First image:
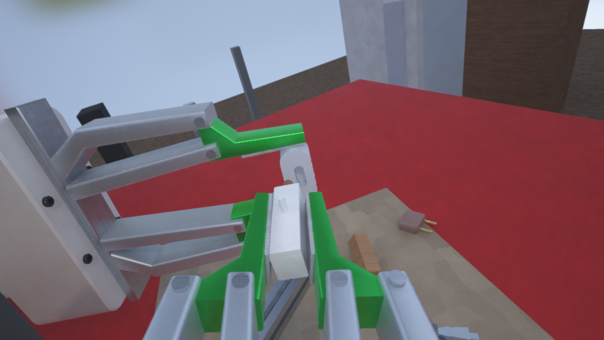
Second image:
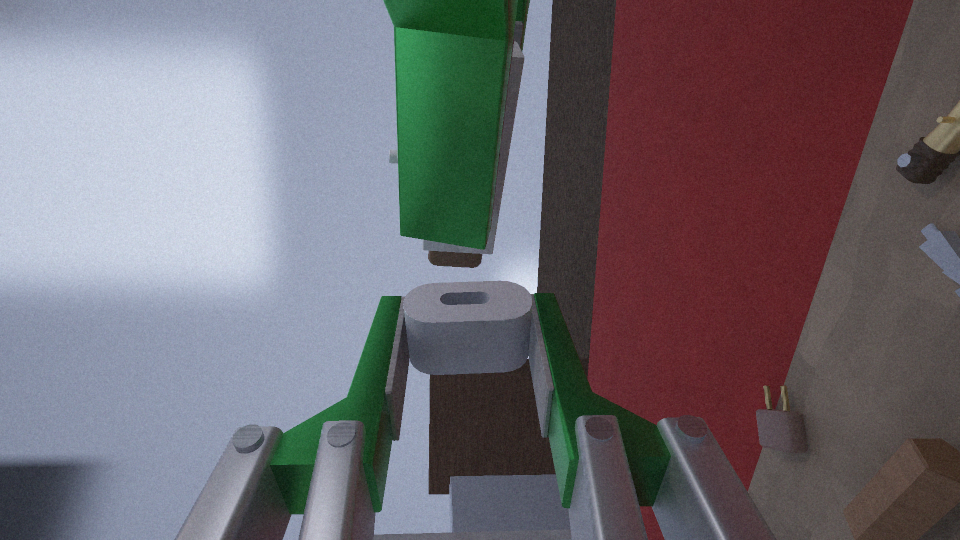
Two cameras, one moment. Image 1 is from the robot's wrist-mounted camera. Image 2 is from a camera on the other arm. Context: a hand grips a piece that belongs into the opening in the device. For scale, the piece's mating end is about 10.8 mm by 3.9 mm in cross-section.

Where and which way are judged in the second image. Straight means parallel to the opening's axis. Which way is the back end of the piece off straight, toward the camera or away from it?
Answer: Toward the camera, by 3°.

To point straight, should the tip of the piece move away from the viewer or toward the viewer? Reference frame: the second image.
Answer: toward

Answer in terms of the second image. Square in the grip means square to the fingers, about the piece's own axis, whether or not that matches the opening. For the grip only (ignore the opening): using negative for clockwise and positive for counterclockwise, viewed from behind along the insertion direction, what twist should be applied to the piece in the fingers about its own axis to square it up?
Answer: -13°

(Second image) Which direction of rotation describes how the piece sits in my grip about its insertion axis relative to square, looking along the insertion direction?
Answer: Counterclockwise

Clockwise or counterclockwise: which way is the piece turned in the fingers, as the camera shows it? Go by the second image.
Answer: counterclockwise

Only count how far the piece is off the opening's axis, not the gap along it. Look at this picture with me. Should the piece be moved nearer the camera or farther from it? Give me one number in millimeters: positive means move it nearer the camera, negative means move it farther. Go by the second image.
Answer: -5 mm

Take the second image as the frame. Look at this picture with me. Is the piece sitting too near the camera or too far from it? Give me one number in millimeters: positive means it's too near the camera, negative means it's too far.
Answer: +5 mm

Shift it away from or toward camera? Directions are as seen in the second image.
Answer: Away

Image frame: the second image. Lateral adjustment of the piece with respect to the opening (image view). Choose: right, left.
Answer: Right

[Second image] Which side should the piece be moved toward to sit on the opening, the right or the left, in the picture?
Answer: right

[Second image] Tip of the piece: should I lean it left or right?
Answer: Right.

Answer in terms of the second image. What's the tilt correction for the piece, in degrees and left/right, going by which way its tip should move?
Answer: 6° right

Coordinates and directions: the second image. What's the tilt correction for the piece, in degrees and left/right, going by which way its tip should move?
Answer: 6° right
